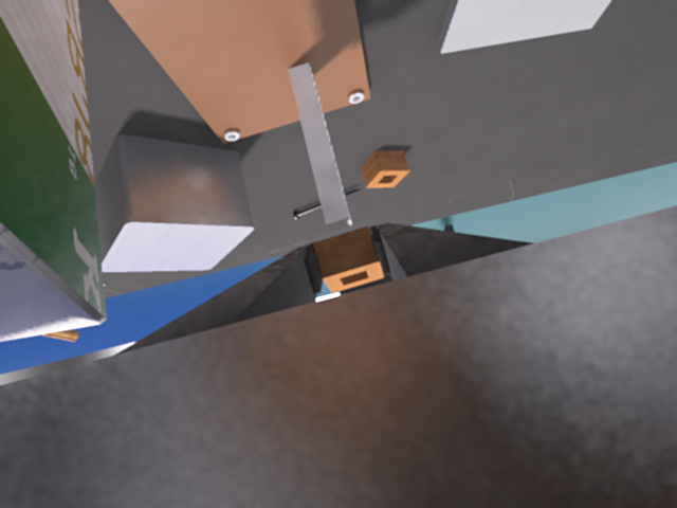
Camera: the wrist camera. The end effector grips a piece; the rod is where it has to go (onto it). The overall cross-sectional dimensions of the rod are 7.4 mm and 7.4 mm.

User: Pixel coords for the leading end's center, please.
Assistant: (344, 243)
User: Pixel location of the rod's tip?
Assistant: (339, 224)
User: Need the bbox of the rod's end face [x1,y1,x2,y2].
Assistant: [325, 217, 352, 231]
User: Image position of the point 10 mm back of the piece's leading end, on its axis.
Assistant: (353, 273)
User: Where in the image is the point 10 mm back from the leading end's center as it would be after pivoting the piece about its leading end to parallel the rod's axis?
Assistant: (352, 273)
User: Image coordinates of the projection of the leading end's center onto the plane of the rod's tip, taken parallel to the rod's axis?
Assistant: (340, 228)
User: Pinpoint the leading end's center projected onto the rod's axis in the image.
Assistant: (343, 240)
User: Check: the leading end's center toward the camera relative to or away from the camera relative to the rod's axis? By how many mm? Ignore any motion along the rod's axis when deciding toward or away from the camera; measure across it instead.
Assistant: 4 mm away
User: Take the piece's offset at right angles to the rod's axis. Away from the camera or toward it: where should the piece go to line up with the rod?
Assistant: Toward it
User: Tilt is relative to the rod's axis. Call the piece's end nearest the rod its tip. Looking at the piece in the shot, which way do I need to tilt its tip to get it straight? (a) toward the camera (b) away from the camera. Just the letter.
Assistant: a
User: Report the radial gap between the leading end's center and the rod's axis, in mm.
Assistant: 4
